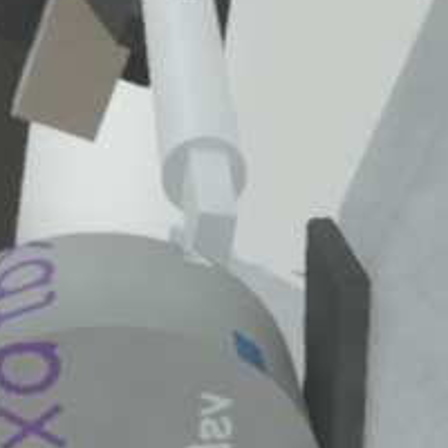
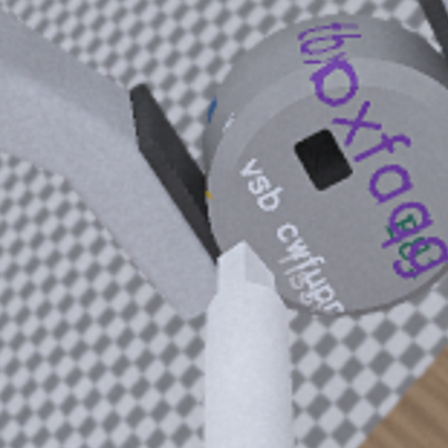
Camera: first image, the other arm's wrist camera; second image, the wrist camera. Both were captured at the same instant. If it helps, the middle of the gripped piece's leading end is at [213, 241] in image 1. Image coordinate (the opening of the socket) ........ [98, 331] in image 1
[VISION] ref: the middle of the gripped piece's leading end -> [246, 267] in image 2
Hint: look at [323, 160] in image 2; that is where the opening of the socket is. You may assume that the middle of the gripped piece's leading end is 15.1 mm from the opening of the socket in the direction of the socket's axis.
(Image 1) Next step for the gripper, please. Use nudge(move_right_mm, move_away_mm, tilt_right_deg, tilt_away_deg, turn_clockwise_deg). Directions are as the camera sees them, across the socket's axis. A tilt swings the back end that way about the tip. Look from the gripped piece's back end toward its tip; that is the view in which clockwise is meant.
nudge(-11.5, -1.6, -2, 3, 9)
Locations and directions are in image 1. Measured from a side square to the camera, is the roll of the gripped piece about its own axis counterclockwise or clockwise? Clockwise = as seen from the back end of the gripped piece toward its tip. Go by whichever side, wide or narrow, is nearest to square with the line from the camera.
Counterclockwise
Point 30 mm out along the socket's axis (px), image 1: [85, 174]
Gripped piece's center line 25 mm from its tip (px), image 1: [195, 118]
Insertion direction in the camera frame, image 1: [0.11, 0.66, -0.74]
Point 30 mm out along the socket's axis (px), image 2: [350, 285]
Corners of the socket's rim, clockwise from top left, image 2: [292, 146], [327, 127], [353, 173], [318, 192]
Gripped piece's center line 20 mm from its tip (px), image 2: [247, 354]
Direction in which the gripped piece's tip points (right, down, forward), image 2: [0.00, -0.59, 0.81]
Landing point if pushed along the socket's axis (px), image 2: [238, 206]
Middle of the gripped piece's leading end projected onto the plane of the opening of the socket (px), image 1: [233, 326]
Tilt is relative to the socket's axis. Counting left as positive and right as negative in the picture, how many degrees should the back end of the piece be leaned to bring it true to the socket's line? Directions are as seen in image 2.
-3°
